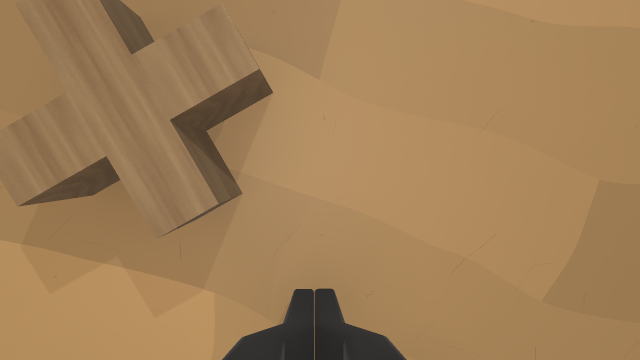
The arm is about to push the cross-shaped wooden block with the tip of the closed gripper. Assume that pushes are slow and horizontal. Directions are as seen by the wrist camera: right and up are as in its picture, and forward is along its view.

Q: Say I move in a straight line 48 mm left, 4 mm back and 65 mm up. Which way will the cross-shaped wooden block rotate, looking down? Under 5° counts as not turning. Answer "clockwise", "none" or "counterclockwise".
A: none

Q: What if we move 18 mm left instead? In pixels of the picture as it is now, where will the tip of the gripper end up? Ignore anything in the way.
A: [270, 316]

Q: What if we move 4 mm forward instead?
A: [314, 312]

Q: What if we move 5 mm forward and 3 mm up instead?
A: [314, 303]
